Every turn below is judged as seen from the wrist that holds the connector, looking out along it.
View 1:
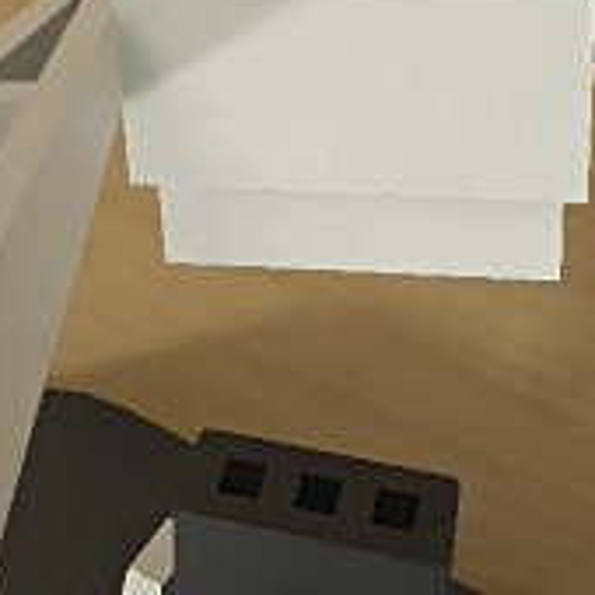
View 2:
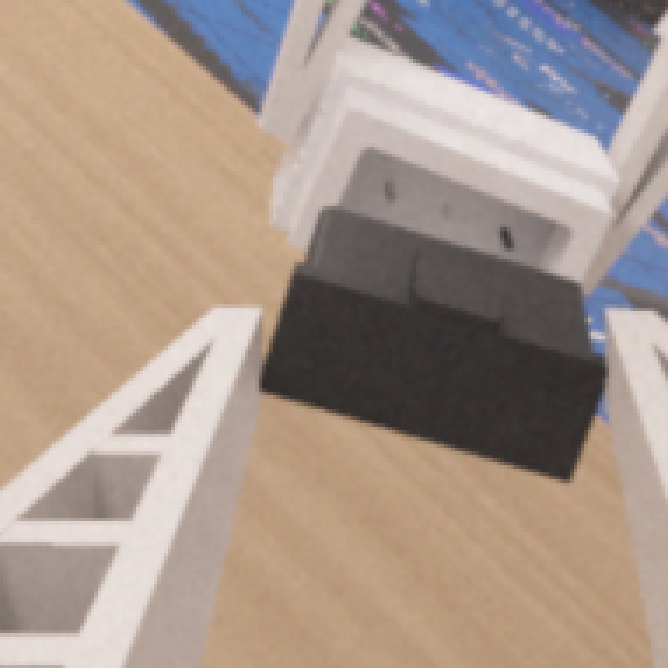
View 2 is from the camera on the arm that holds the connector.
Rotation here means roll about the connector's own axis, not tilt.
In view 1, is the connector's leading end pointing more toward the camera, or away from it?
toward
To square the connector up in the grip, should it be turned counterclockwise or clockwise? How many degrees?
17° counterclockwise
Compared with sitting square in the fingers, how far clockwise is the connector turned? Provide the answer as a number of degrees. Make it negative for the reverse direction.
17
